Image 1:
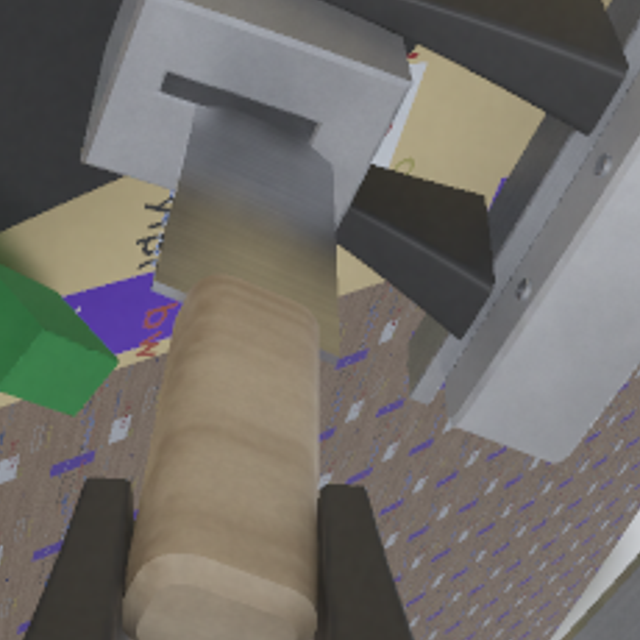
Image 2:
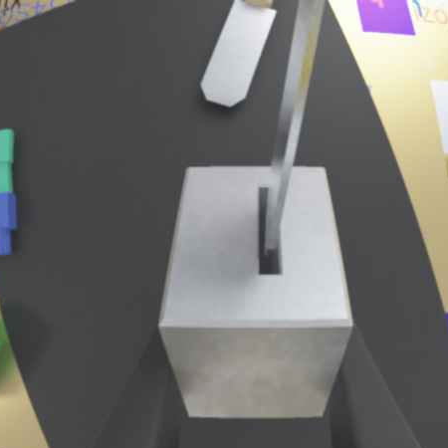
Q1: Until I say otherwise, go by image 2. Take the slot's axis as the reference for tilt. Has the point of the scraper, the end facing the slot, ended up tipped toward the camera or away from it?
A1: Toward the camera

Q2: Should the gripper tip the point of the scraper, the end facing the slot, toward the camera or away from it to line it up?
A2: Away from it

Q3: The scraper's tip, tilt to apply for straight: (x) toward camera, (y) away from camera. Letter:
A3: y

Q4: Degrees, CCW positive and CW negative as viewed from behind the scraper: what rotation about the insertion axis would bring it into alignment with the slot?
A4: 2.7°

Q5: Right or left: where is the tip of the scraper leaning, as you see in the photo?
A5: left

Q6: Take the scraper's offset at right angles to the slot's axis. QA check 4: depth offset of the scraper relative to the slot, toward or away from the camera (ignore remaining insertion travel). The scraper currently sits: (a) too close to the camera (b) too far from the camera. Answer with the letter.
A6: a

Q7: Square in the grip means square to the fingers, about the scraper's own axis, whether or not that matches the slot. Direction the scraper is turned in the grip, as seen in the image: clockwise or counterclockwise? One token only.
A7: clockwise

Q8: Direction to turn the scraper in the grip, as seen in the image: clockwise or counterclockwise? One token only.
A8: counterclockwise
